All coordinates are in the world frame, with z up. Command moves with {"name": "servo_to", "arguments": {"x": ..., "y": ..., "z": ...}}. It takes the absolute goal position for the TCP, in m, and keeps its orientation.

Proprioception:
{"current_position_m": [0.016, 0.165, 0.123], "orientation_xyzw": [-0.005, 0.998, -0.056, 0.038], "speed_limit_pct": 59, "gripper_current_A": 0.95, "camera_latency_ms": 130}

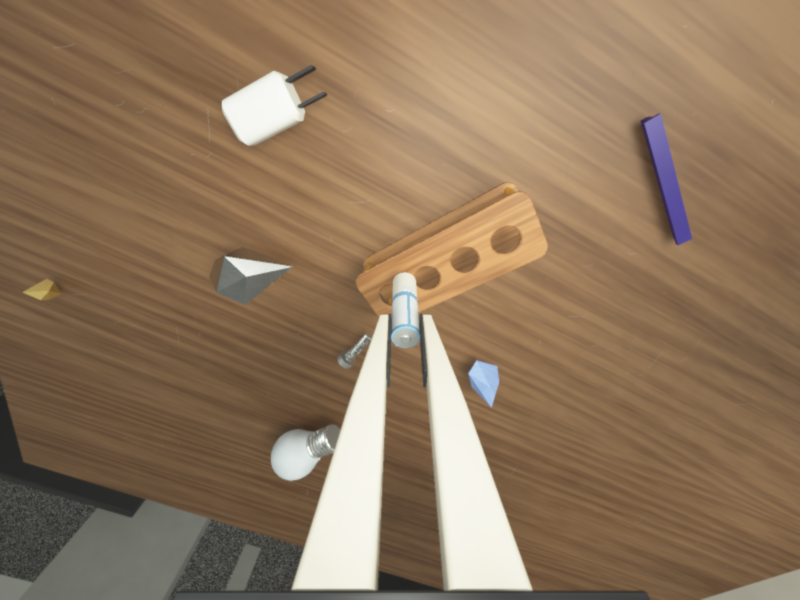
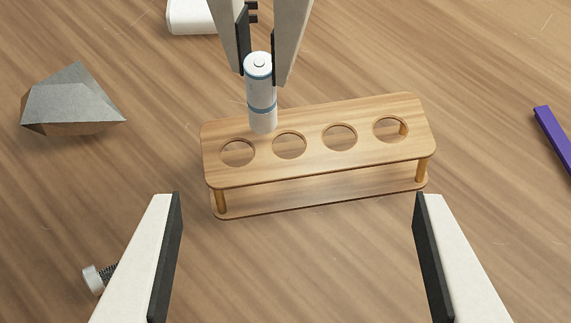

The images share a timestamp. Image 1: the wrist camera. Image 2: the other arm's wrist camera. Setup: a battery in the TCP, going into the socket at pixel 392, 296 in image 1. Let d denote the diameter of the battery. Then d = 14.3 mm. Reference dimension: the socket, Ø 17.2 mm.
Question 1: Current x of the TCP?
0.016
